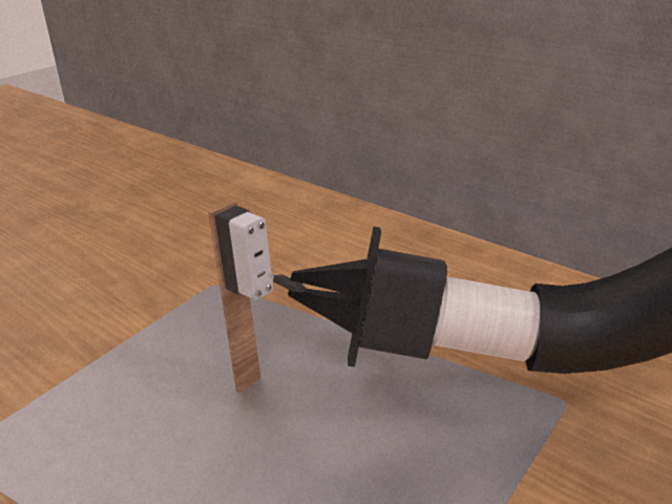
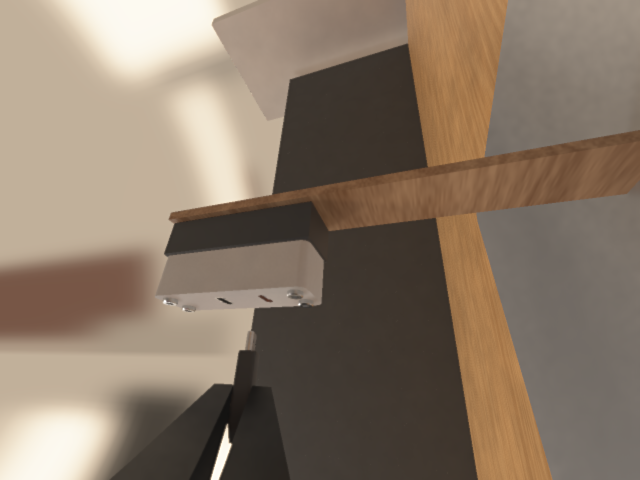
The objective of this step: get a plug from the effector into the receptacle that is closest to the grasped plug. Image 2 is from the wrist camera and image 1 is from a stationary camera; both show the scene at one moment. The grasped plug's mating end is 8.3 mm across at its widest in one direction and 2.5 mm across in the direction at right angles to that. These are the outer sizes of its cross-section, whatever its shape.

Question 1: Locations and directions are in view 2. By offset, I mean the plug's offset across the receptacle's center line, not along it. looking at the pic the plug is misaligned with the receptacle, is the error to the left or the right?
to the left
